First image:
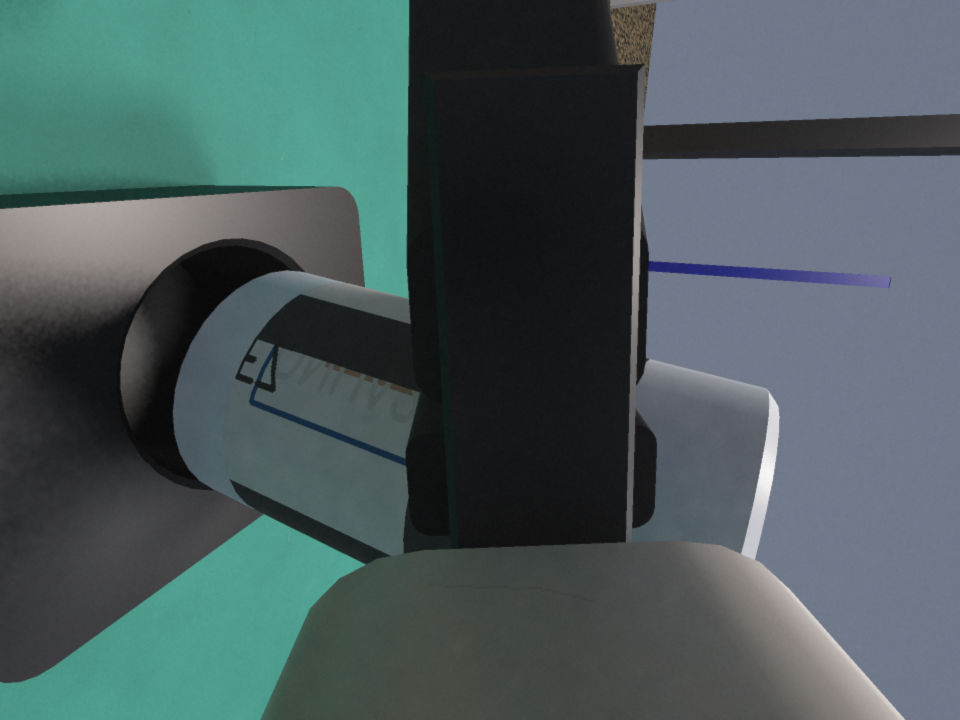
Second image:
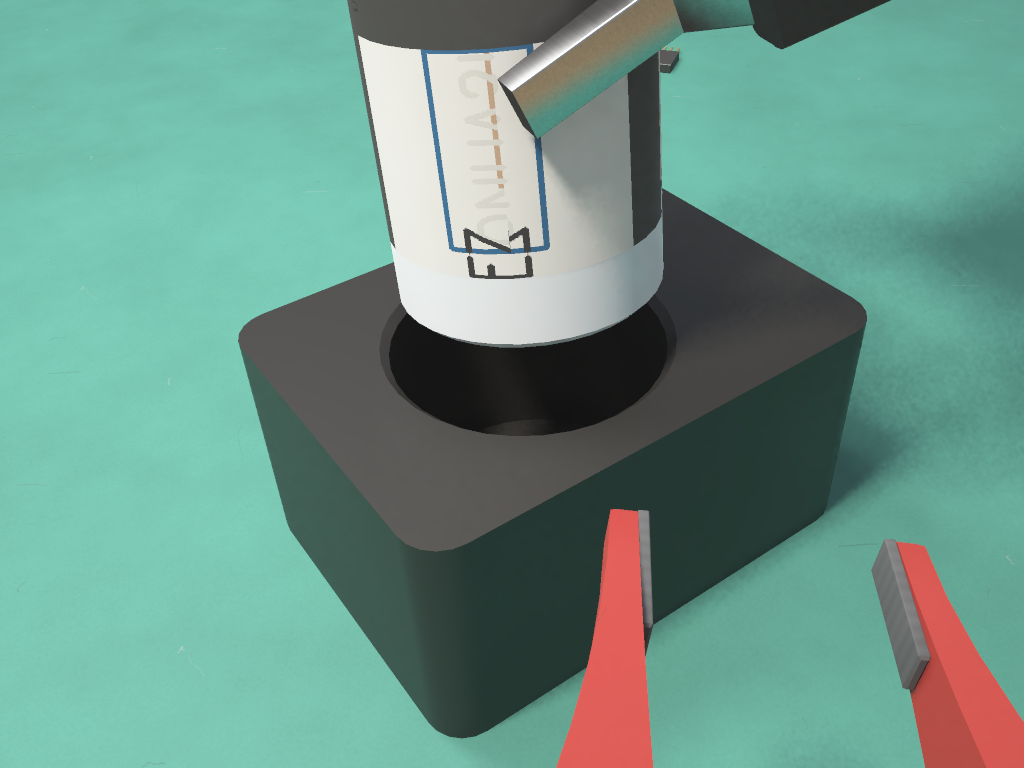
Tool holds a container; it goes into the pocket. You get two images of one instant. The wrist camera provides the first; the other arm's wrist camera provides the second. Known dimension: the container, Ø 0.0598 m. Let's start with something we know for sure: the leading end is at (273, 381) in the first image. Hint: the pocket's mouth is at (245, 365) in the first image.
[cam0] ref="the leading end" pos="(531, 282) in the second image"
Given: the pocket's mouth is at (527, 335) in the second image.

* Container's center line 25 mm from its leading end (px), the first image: (348, 408)
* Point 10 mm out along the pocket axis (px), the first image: (272, 371)
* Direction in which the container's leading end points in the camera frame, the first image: [-0.89, -0.25, 0.38]
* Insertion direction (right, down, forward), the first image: [-0.90, -0.14, 0.41]
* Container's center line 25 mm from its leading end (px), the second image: (521, 179)
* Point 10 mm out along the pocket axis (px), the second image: (525, 300)
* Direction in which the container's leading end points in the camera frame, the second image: [0.10, 0.83, 0.55]
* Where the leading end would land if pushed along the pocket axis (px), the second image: (532, 328)
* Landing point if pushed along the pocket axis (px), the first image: (238, 374)
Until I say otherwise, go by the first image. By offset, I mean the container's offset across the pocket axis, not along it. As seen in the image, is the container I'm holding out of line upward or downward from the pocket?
downward
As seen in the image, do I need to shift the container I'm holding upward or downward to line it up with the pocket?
upward
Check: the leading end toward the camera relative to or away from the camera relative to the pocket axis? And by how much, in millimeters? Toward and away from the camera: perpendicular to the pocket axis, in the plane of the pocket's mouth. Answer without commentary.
1.6 mm toward
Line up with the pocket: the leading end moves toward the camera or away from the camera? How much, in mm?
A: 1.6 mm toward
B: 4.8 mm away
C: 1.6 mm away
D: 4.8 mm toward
C
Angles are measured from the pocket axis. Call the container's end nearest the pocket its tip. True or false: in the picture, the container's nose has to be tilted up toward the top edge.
False
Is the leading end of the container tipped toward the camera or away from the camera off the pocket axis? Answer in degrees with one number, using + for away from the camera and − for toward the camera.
-2
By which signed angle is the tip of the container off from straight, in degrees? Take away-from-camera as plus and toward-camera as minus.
-2°
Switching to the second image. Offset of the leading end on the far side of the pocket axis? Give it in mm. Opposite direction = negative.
+2.8
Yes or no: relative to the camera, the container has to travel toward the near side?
Yes
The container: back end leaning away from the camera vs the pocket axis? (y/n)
Yes
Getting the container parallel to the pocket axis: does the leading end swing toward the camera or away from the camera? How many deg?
6° away
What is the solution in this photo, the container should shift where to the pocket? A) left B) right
A
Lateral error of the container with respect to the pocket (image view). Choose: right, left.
Right
